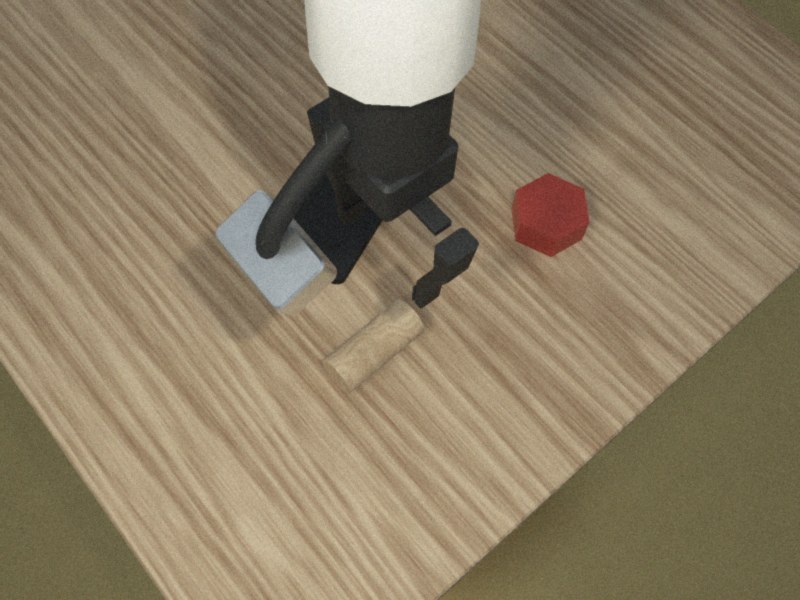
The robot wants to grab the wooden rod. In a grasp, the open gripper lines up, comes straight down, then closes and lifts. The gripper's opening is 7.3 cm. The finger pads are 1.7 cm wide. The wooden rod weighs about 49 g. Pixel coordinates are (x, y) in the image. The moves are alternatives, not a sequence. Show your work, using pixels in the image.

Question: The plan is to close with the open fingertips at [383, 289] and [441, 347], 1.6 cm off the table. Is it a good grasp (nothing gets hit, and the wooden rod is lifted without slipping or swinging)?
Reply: Way in: clear.
The fingers overlap it by 1.9 cm from their tips.
Width at the pads: 3.5 cm
Once gripped, the pads press on it head-on.
Weight: about 49 g
Center of mass: [373, 345], 3.9 cm horizontally from the middle of where it's gripped
The pads can hold that.
Answer: Yes.

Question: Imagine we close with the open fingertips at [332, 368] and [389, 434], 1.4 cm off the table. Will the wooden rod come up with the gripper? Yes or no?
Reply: Way in: a finger hits the wooden rod at [338, 353].
Answer: No

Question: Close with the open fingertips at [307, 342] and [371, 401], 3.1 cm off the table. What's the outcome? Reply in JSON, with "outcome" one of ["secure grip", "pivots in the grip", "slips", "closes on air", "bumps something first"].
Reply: Way in: clear.
The fingers overlap it by 0.5 cm from their tips.
They meet a corner or a slope.
That's too steep for friction to hold.
Answer: {"outcome": "slips"}
